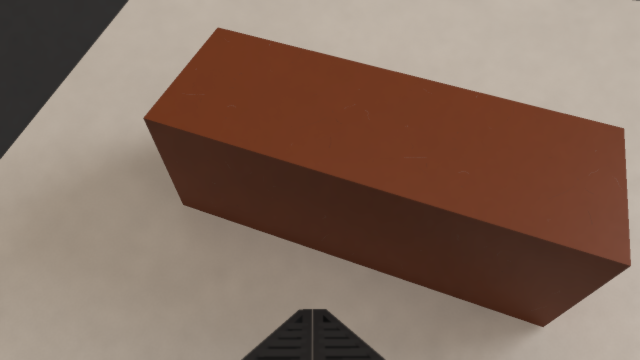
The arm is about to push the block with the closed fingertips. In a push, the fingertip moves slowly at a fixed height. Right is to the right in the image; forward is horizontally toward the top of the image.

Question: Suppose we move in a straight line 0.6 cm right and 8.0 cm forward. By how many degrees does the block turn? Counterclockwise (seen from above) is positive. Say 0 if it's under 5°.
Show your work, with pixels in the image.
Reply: The push goes from (312, 327) to (329, 118).
In the image, it goes mostly up.
The center of mass is at (374, 171). Projected to the push's height, it's at (377, 156).
The push's line passes left of the center of mass.
Pushing up, left of the center of mass, turns it clockwise.
Answer: -29

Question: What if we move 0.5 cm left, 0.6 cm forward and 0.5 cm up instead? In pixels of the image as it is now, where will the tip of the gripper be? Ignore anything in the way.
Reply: (293, 300)

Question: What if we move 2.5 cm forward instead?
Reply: (313, 247)

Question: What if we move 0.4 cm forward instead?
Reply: (312, 313)
